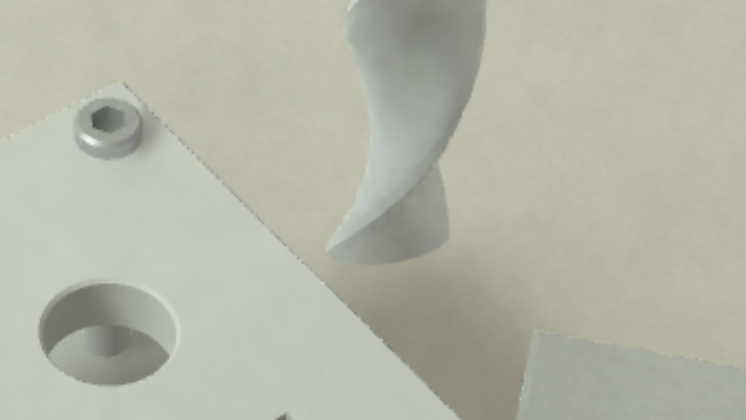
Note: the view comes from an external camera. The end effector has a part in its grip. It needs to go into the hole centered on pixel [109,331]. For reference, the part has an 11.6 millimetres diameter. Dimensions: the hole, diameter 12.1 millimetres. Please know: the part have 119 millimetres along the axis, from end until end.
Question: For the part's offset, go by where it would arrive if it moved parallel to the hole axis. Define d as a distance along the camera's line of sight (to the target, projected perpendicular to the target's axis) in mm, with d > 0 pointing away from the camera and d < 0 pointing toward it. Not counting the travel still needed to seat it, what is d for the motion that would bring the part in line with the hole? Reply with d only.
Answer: -3.1
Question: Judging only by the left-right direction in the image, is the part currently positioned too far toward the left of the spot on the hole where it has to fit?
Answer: No
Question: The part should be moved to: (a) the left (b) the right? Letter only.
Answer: a
